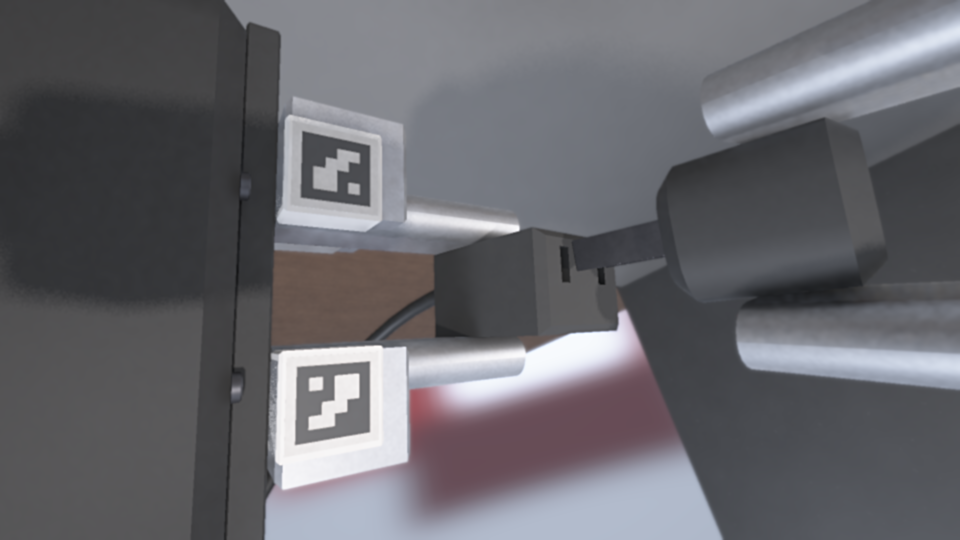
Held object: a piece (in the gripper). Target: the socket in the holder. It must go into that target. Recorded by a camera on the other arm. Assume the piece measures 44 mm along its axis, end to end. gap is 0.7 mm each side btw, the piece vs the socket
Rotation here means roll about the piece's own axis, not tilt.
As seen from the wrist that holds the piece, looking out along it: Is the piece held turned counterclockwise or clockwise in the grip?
Clockwise
